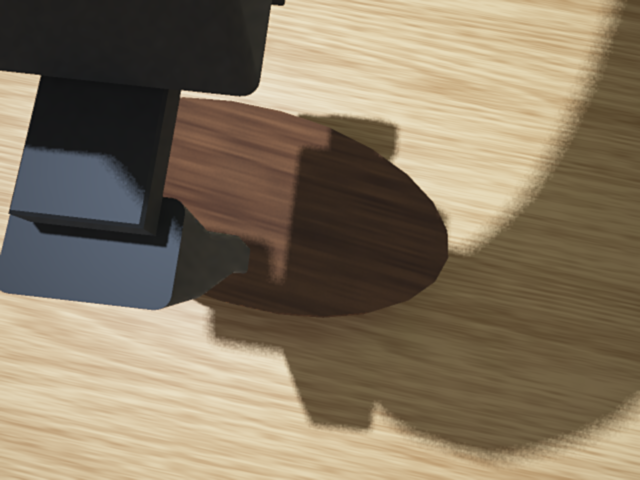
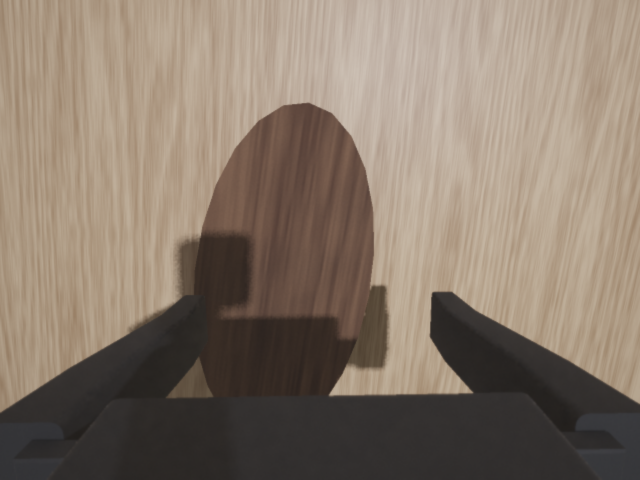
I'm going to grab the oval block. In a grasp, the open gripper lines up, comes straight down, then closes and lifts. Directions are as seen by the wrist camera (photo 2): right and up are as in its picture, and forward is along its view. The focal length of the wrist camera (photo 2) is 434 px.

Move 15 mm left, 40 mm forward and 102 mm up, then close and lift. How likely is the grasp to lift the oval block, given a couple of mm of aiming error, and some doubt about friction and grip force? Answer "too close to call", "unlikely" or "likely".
unlikely
